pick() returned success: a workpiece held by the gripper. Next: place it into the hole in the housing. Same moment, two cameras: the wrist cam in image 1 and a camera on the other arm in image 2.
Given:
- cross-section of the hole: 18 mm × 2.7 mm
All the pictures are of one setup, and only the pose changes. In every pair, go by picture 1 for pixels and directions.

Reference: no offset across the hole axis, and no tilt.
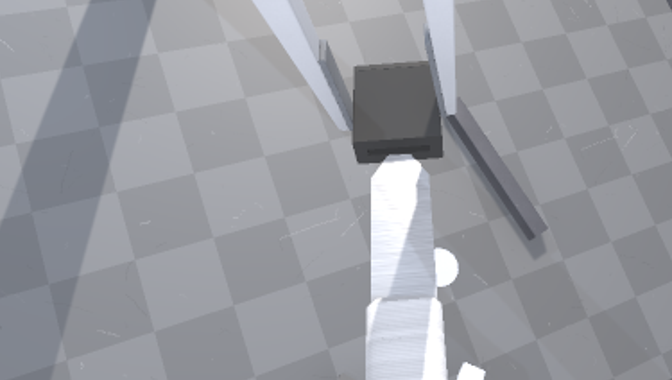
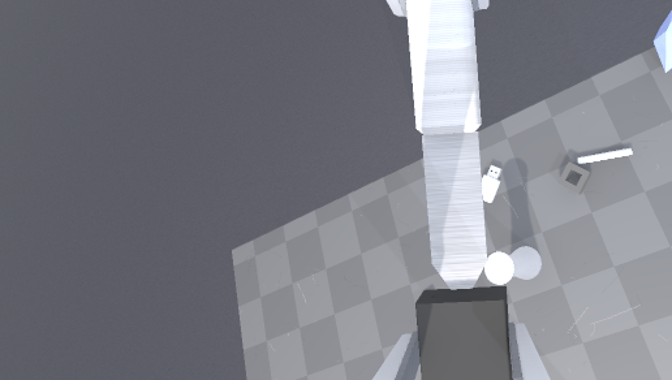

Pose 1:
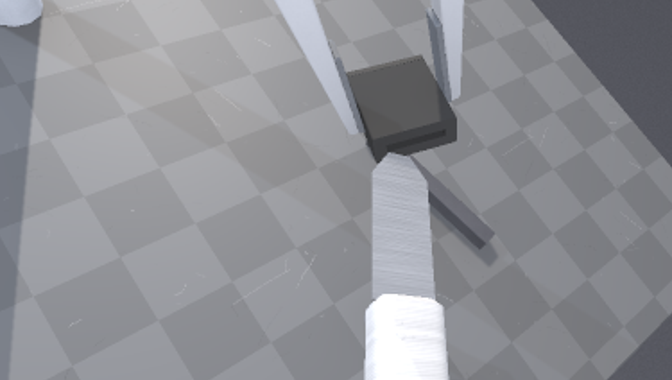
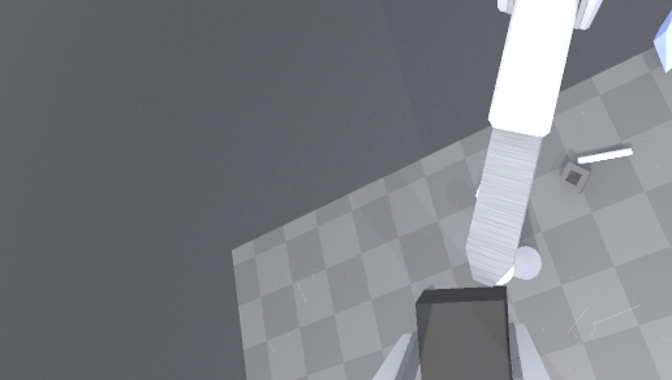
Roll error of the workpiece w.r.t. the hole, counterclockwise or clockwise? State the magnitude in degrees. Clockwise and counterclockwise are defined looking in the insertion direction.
clockwise, 24.5°

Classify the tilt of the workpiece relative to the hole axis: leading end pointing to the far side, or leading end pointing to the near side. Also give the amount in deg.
near side, 0.3°

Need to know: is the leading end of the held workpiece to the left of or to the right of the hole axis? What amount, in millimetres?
left, 6 mm

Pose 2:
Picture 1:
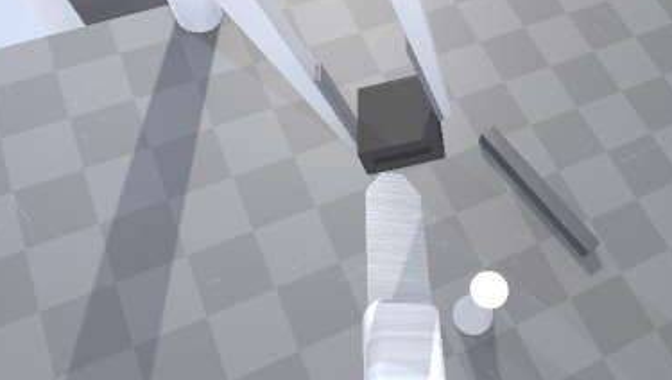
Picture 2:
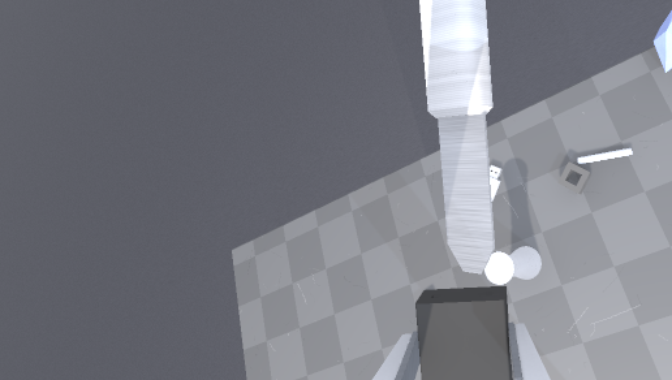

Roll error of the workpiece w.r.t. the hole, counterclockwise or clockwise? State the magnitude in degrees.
clockwise, 27.5°

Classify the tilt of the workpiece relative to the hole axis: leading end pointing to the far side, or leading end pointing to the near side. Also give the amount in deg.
0.0°

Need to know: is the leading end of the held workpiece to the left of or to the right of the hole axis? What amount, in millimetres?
left, 3 mm

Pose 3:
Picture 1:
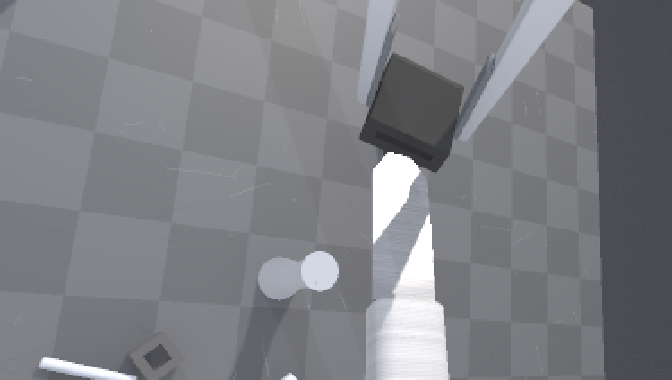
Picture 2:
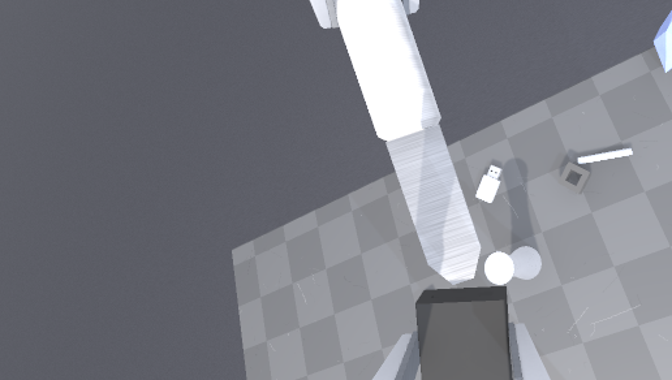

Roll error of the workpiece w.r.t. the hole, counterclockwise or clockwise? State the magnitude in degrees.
counterclockwise, 1.9°

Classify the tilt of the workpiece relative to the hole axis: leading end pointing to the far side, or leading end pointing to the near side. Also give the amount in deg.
near side, 2.4°

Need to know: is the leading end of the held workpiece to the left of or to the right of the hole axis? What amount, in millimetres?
left, 1 mm

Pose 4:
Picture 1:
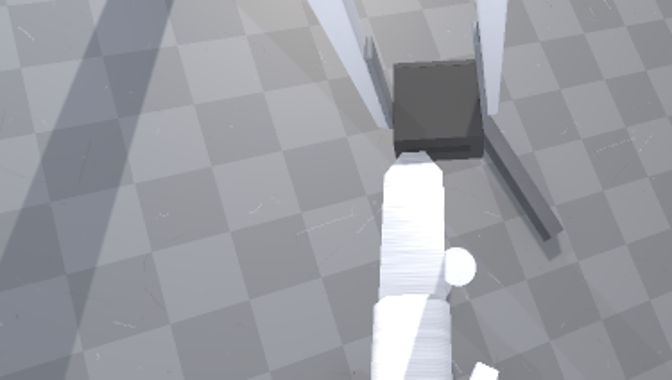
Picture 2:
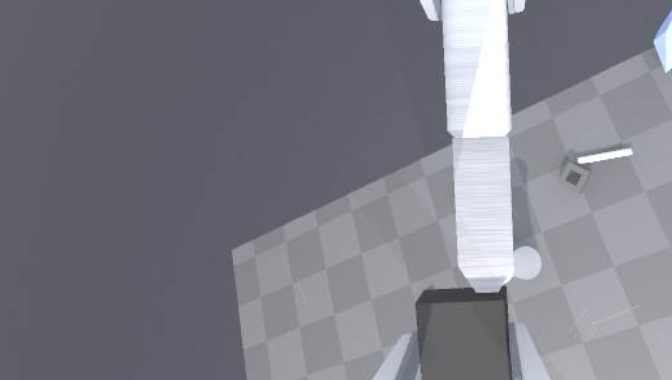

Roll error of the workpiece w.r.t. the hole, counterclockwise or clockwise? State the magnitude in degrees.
counterclockwise, 0.4°

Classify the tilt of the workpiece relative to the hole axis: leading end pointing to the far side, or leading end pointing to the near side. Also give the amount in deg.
near side, 0.4°

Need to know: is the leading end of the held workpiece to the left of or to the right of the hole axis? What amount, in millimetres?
left, 7 mm
